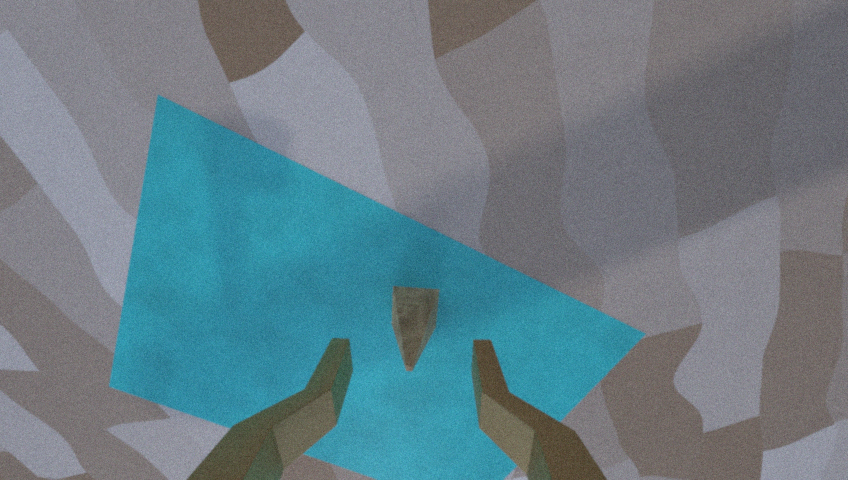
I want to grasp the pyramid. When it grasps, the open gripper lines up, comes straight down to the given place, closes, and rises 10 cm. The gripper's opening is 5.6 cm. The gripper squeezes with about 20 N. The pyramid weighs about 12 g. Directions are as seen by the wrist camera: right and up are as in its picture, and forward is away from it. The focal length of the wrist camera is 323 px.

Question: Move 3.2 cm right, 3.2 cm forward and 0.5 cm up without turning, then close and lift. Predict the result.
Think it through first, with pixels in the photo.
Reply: Open fingertips: (420, 325) and (520, 326)
Their height above the table: 3.6 cm
Way in: a finger hits the pyramid at (405, 360).
Answer: A finger hits the pyramid on the way in.

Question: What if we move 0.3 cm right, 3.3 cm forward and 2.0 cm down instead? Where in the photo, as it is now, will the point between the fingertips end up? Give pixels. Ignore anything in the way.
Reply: (419, 369)

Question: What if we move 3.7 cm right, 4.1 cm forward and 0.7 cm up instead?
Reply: (477, 319)

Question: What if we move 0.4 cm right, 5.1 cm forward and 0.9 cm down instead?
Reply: (420, 341)

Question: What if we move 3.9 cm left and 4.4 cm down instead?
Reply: (327, 450)

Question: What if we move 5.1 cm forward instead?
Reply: (414, 326)

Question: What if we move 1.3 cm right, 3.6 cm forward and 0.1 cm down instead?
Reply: (435, 335)

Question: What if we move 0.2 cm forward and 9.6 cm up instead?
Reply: (411, 150)
